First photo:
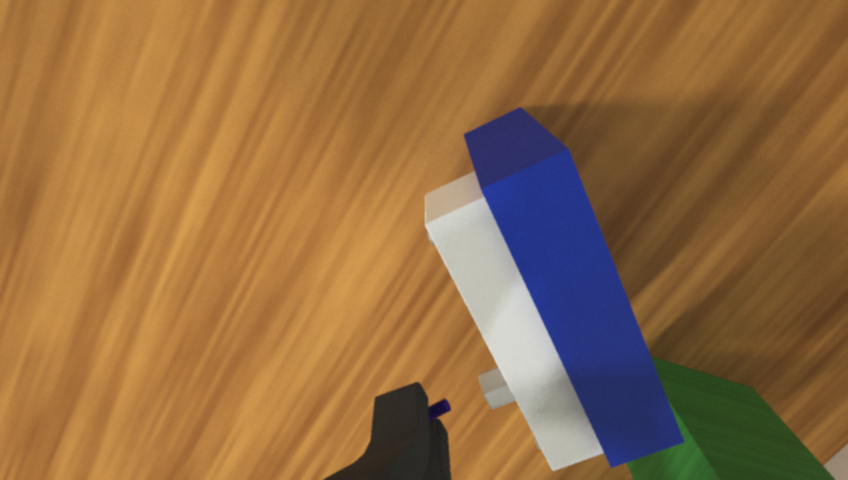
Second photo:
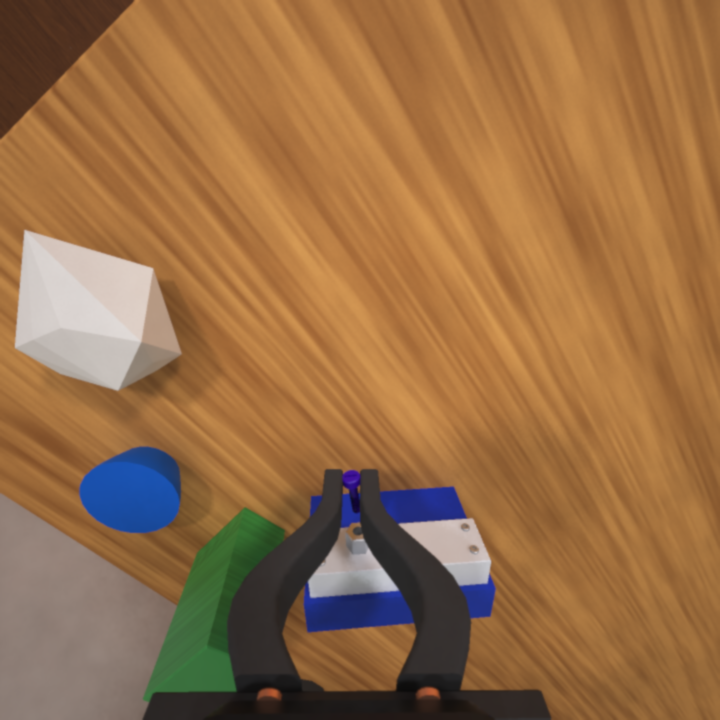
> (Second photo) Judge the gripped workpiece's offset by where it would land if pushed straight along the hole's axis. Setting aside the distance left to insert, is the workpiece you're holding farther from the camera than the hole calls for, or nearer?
Farther

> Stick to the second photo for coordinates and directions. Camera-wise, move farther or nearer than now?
Nearer

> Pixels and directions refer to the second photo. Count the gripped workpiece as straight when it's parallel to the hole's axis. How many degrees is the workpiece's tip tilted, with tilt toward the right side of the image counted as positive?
6°
